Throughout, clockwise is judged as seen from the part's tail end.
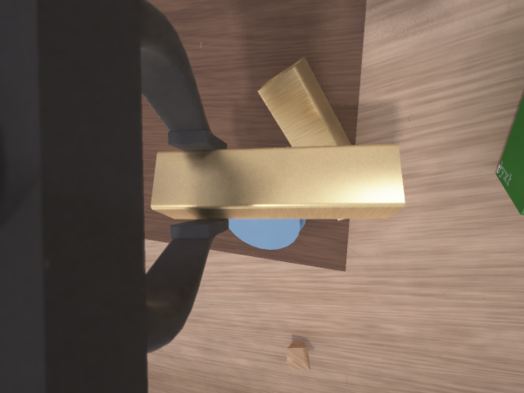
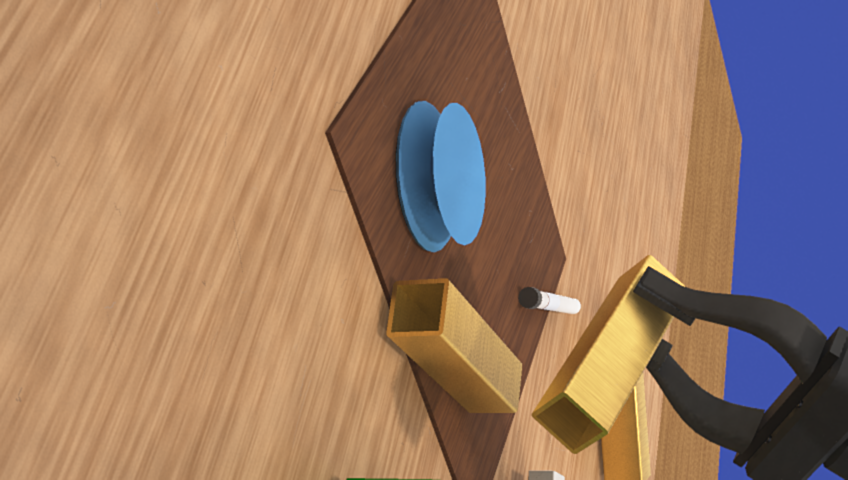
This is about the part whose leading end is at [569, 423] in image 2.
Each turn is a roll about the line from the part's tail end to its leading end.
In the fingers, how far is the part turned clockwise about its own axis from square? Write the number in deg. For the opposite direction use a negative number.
-15.0

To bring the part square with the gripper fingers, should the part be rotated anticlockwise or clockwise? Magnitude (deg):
Clockwise, 15.0°

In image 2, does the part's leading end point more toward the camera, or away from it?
Toward
